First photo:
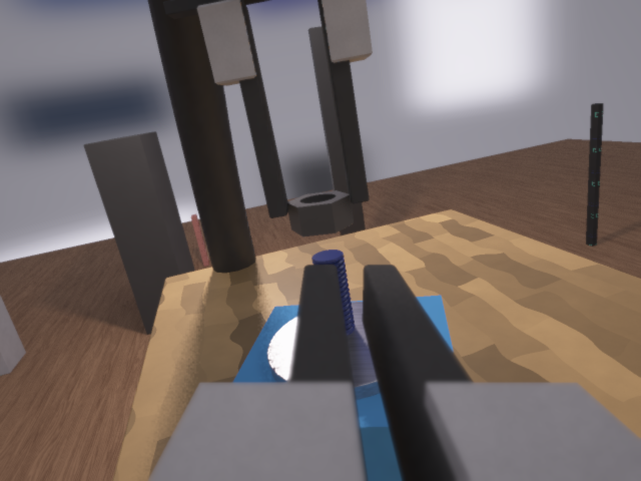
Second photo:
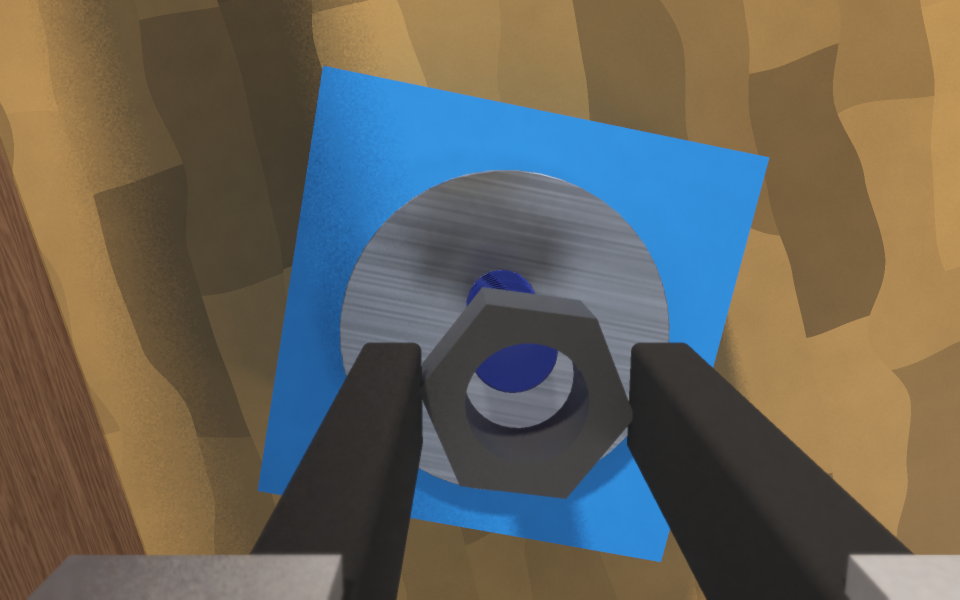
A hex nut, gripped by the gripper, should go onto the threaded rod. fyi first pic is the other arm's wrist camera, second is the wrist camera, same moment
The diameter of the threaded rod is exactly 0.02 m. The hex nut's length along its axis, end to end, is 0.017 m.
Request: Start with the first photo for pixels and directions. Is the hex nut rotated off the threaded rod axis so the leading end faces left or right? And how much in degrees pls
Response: left, 1°
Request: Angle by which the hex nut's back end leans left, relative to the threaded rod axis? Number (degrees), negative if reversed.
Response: -1
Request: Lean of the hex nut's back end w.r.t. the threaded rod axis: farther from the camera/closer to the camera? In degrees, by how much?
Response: farther, 1°
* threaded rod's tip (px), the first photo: (327, 255)
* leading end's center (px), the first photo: (322, 226)
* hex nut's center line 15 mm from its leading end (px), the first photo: (318, 201)
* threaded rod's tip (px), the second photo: (513, 350)
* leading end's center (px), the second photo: (518, 375)
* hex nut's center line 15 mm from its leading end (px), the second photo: (526, 400)
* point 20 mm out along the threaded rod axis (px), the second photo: (520, 378)
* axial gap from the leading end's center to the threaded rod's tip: 17.8 mm
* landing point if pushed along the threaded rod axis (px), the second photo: (512, 351)
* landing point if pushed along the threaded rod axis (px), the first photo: (327, 255)
